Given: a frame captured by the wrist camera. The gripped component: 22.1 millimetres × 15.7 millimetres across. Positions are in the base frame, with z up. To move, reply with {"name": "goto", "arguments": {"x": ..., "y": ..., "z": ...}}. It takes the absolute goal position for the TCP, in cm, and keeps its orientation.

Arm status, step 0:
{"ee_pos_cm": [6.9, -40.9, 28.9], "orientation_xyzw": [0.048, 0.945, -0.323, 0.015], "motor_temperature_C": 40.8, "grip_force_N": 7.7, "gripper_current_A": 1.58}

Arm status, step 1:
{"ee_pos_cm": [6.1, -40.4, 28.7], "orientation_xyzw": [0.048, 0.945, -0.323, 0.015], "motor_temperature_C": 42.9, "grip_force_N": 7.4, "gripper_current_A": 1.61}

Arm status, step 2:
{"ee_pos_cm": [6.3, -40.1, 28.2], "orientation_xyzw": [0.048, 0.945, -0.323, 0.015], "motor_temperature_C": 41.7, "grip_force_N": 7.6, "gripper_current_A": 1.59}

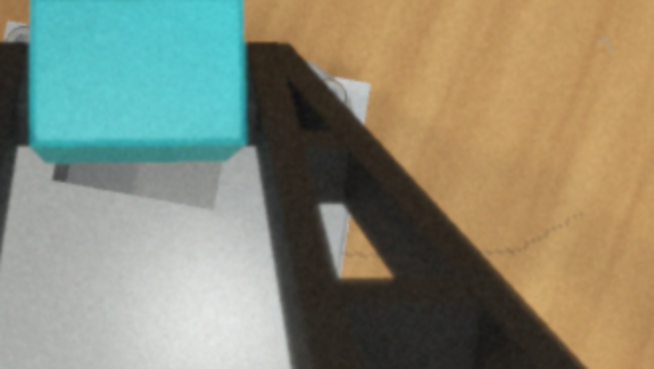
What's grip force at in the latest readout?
7.6 N

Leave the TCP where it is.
{"name": "goto", "arguments": {"x": 6.3, "y": -40.1, "z": 28.2}}

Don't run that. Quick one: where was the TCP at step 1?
[6.1, -40.4, 28.7]
